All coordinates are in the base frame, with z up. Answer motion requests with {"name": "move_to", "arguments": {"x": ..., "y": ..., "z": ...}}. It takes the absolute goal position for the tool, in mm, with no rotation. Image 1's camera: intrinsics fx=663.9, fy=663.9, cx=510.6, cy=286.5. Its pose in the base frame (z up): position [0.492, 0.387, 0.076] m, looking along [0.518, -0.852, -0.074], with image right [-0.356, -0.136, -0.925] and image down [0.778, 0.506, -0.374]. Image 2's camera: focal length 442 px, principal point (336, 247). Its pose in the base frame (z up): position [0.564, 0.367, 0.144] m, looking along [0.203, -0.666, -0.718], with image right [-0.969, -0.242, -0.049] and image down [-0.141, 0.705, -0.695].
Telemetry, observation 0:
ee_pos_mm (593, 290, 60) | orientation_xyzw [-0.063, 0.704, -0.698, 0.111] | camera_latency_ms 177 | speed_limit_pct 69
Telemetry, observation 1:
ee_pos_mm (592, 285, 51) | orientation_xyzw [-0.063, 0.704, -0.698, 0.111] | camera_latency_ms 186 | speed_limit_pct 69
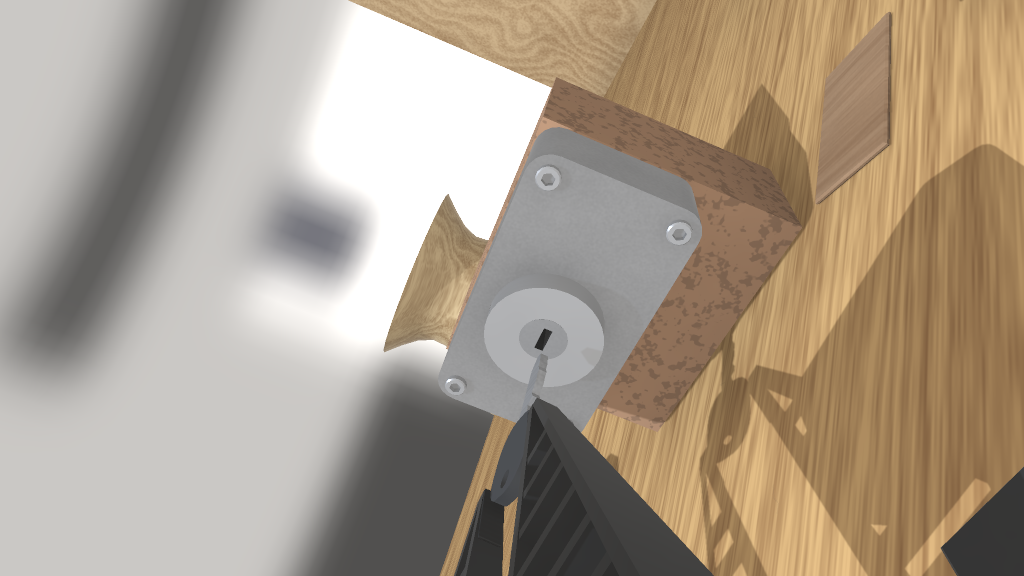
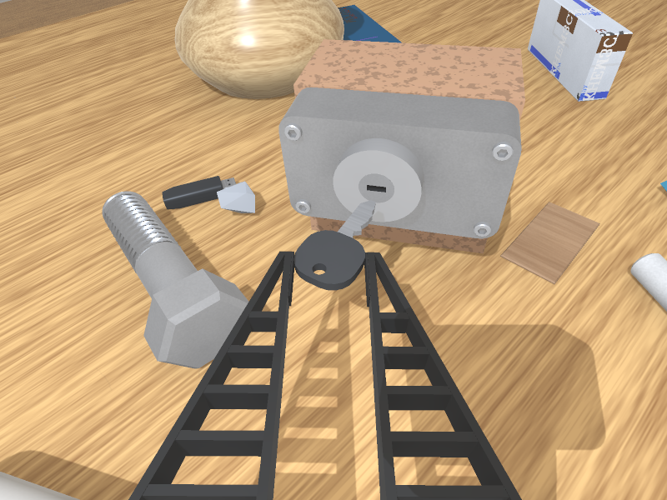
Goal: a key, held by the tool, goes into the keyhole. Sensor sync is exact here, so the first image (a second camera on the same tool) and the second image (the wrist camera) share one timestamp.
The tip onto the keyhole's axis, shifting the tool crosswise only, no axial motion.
{"name": "move_to", "arguments": {"x": 592, "y": 285, "z": 52}}
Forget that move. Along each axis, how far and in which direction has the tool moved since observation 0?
(-1, -5, -9)
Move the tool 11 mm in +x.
{"name": "move_to", "arguments": {"x": 603, "y": 285, "z": 51}}
